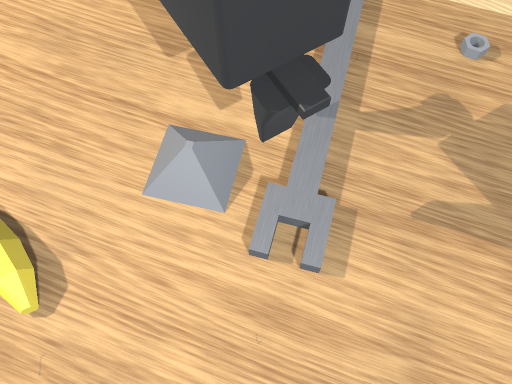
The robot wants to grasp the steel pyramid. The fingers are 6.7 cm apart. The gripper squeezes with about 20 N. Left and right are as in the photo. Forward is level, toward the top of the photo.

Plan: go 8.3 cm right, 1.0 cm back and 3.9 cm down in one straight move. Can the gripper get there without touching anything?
Yes.
